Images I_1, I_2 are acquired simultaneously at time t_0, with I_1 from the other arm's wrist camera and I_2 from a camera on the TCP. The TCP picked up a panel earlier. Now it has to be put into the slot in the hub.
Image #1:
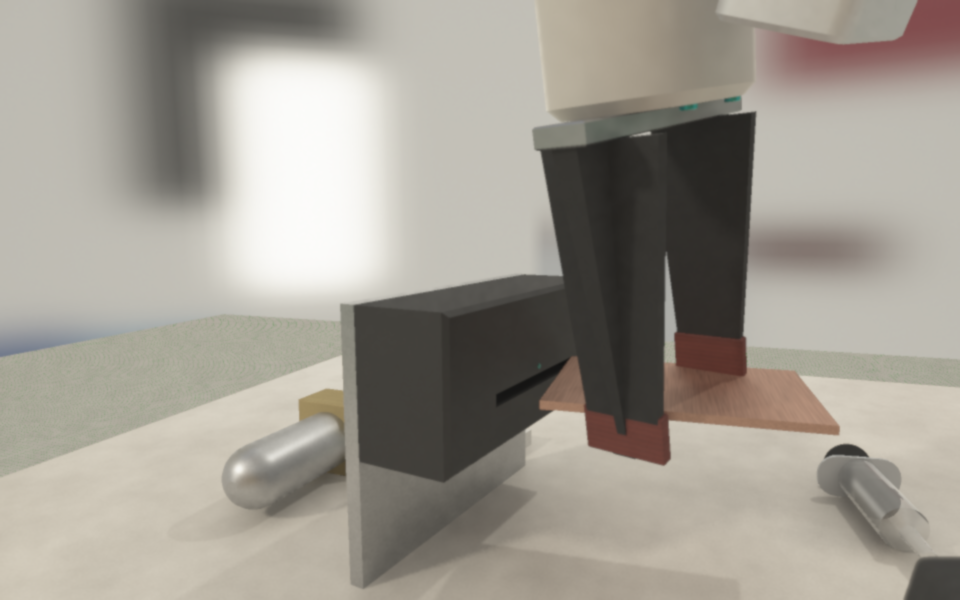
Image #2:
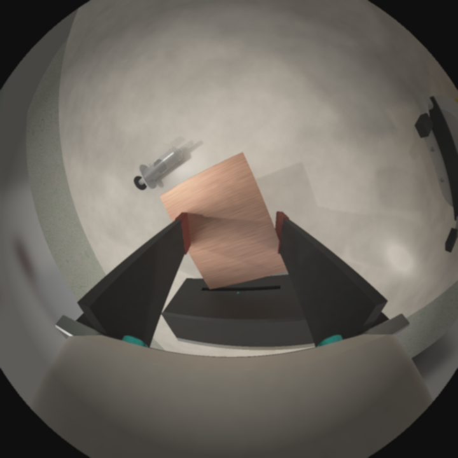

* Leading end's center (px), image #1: (557, 379)
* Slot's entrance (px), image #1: (538, 378)
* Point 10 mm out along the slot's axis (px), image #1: (561, 381)
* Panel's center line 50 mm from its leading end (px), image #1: (695, 389)
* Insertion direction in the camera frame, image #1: [-0.87, -0.06, 0.50]
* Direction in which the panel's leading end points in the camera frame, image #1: [-0.96, -0.04, 0.28]
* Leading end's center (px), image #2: (246, 280)
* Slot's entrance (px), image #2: (239, 289)
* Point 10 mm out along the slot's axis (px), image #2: (237, 280)
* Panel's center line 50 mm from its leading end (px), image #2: (220, 224)
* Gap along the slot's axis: 12.0 mm
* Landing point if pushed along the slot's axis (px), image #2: (248, 291)
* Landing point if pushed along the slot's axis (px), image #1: (529, 375)
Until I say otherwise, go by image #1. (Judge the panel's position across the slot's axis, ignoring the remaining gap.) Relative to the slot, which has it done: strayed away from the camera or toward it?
toward
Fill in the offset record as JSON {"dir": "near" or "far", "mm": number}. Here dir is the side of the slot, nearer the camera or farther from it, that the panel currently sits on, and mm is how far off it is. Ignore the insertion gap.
{"dir": "near", "mm": 9.3}
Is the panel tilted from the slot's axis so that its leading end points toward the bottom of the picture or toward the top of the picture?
Down
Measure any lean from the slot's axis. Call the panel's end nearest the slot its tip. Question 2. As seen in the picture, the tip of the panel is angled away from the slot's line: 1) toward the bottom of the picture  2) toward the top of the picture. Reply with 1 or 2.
1
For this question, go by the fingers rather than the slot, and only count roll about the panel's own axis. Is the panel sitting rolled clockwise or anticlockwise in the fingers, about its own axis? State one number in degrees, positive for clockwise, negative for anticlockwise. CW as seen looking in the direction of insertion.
13
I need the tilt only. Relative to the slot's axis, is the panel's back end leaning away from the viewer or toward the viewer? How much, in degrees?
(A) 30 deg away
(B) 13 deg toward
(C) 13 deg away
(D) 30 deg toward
C
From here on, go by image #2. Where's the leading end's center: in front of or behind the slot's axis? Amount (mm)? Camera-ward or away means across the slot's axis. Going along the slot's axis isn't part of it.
In front, 5.5 mm
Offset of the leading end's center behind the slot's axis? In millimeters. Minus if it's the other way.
-5.5
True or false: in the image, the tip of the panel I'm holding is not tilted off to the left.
True
